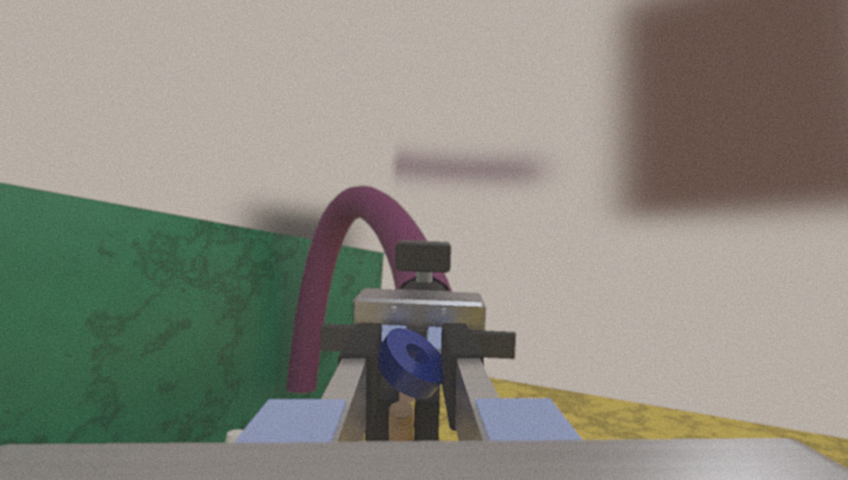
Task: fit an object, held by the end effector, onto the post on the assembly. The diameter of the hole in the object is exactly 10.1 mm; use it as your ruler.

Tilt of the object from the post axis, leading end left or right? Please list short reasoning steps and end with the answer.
Leading end at (405, 370)
10 mm back along its center line: (419, 350)
If it were straight, that would be at (405, 346)
The difference has a component of 14.5 px right
At about 2.75 px/mm, that's 14.5 / 2.75 = 5.3 mm
Its rear end leans asin(5.3 / 10) = 32° that way, so its leading end points left
=> Left
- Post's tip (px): (401, 409)
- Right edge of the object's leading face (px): (434, 384)
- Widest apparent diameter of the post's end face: 22 px
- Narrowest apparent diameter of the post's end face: 16 px
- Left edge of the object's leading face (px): (374, 354)
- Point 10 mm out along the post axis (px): (401, 387)
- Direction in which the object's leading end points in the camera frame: [-0.54, 0.80, 0.26]
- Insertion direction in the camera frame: [-0.02, 0.95, 0.31]
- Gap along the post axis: 18.4 mm
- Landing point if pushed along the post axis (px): (405, 410)
